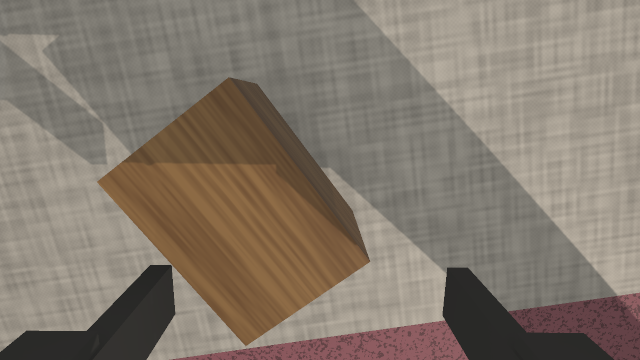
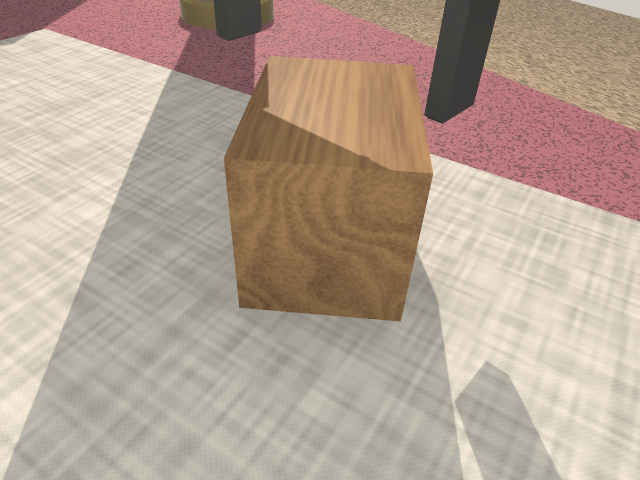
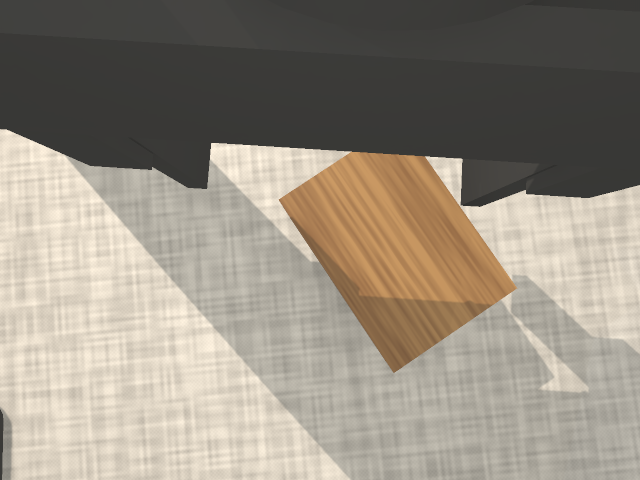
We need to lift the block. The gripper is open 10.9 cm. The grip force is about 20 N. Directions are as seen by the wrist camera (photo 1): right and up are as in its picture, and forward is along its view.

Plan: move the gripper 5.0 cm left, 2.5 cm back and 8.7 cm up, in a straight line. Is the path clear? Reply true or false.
false

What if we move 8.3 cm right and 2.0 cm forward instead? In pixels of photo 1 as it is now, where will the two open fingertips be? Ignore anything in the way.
(373, 275) and (607, 276)

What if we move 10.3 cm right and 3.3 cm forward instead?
(410, 268) and (627, 270)

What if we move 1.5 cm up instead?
(174, 250) and (443, 252)
